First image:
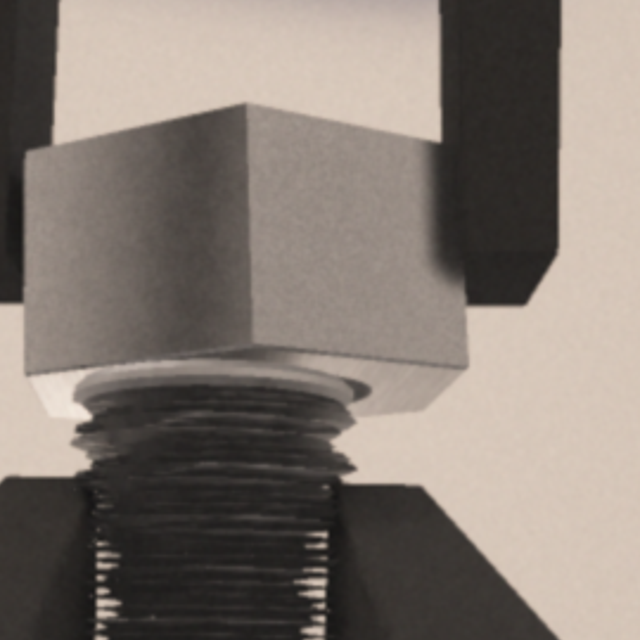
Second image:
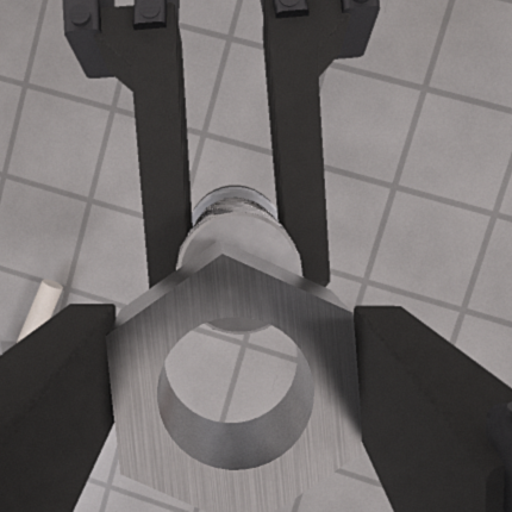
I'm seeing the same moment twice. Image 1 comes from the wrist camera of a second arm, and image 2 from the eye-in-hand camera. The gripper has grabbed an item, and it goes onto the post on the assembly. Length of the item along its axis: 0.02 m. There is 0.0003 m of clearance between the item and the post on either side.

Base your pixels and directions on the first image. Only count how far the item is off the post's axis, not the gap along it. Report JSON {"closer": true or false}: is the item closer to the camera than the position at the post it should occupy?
{"closer": false}
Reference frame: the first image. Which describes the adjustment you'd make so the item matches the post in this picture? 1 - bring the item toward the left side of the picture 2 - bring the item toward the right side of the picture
1
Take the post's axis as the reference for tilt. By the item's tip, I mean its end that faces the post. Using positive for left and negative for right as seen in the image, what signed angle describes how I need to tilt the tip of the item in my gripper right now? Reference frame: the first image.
2°
